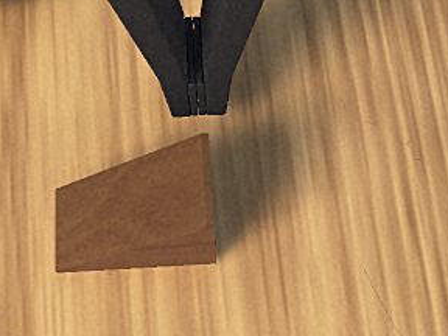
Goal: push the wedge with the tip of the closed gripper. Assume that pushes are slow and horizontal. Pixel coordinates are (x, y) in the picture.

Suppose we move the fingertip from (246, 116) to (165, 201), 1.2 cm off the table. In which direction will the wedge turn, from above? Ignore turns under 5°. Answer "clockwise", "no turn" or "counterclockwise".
clockwise
